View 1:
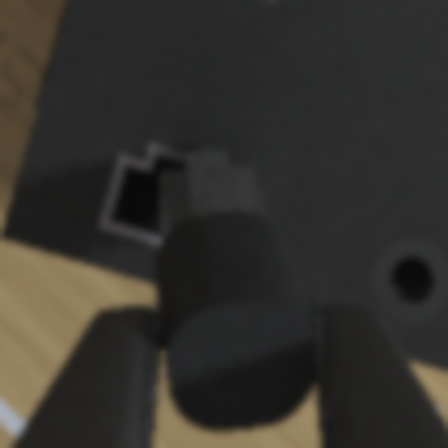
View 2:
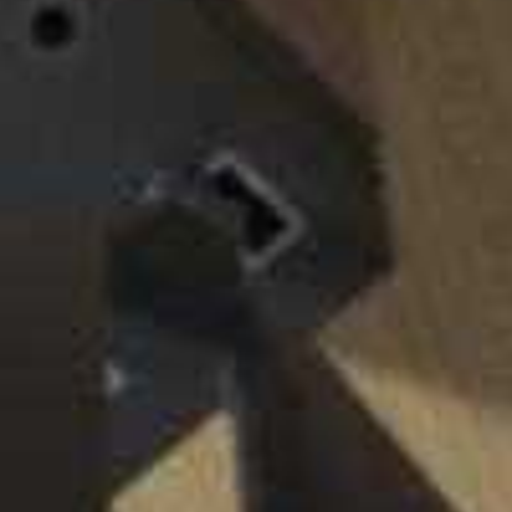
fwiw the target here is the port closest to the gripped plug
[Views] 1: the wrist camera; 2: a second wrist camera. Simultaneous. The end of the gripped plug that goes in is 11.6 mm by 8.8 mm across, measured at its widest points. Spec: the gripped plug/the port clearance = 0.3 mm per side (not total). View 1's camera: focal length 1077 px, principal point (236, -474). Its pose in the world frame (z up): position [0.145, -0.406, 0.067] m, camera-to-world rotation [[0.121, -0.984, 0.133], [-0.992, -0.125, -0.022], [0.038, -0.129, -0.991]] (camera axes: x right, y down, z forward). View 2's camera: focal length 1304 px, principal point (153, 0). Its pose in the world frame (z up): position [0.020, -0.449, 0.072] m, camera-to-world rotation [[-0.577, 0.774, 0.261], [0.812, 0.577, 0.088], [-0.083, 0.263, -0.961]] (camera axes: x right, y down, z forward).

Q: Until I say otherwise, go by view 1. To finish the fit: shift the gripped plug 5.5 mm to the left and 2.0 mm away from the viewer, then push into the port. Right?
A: No. Tilt the gripped plug's tail end 6° to the left, pivoting on its tip. Roll it 17° clockwise, as seen from its tail end. Then make that move, and push it straight in.
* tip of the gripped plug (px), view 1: (206, 195)
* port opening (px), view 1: (162, 206)
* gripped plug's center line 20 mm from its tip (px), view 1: (226, 289)
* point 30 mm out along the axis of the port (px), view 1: (153, 356)
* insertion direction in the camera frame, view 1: [-0.04, 0.13, 0.99]
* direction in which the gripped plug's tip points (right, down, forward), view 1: [-0.14, 0.11, 0.99]
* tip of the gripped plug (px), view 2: (194, 207)
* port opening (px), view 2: (241, 210)
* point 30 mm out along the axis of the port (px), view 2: (236, 332)
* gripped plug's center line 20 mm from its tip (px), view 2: (171, 272)
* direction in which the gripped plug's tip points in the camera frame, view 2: [0.16, -0.20, 0.97]
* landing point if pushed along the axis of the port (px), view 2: (195, 202)
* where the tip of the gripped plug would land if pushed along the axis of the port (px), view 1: (206, 188)
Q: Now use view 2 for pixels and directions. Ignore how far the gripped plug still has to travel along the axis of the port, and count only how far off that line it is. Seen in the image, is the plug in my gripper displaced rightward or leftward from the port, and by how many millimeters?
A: Leftward, 5.8 mm
